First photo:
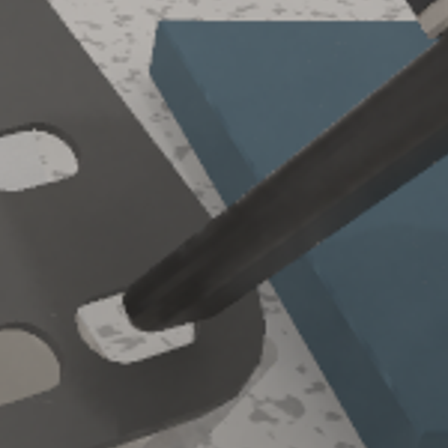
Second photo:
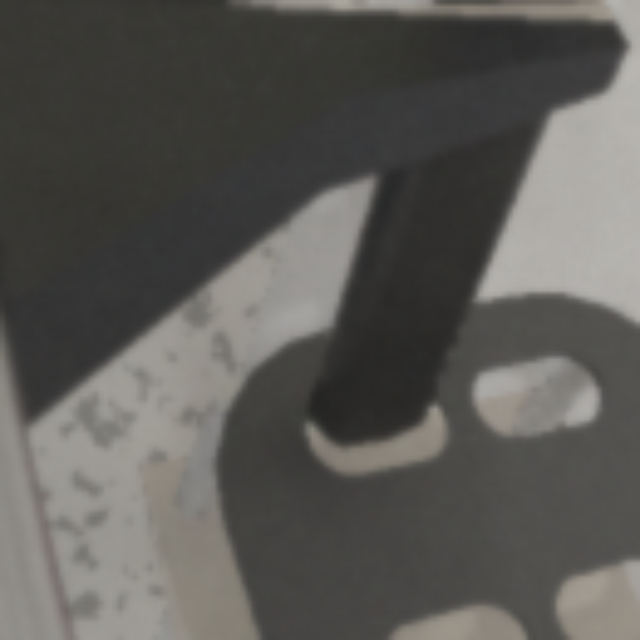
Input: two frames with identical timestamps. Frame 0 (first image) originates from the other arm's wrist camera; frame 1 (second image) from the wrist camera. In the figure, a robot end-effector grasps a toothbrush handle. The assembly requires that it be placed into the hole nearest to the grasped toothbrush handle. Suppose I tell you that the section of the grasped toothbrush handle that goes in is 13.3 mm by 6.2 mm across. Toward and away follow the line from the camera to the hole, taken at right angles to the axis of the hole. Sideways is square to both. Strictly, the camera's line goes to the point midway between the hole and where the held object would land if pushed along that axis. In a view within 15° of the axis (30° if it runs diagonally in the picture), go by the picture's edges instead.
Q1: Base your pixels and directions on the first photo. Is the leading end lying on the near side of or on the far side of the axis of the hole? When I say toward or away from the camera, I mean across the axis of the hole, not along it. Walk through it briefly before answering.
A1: The first photo: leading end at (155, 313), hole at (138, 320)
The second photo: leading end at (361, 430), hole at (380, 427)
Let g be the gap along the axis, d the offset away from the first photo's camera, and s the offset to the right in the first photo
s ≈ 1.0 mm
In the first photo it looks 1.9 mm out along the axis: 0.66 g + 0.75 d = 1.9
In the second photo it looks -1.4 mm out along the axis: 0.46 g - 0.86 d + 0.22 s = -1.4
Solving: g = 0.5 mm, d = 2.1 mm
Final answer: Far side
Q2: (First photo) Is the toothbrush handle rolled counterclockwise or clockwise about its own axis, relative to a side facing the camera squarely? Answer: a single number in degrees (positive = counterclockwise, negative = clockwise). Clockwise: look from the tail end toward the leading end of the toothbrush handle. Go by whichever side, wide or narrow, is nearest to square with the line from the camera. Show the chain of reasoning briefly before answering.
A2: Across its leading end, its midline runs from (148, 298) to (162, 327)
Square to the camera, that would run from (145, 300) to (166, 326)
So it's rolled about 17° clockwise
Final answer: -17
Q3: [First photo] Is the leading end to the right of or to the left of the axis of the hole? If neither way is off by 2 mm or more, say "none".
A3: none
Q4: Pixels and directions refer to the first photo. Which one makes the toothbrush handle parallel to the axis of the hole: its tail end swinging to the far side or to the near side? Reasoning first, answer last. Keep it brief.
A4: Leading end at (155, 313)
30 mm back along its center line: (304, 202)
If it were straight, that would be at (275, 158)
The difference has a component of 17.8 px to the near side
At about 6.6 px/mm, that's 17.8 / 6.6 = 2.7 mm
Its tail end leans asin(2.7 / 30) = 5° that way, so its leading end points to the far side
Final answer: Far side
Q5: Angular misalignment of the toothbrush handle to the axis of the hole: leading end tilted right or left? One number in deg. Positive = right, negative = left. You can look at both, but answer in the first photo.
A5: -9
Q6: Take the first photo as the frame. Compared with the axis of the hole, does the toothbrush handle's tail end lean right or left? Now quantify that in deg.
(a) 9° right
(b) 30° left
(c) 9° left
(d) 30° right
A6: a
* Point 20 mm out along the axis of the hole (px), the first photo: (213, 222)
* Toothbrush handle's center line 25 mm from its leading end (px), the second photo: (412, 284)
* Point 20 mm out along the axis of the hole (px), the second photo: (433, 347)
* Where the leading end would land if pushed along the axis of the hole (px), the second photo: (360, 432)
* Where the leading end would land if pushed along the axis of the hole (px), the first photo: (153, 315)
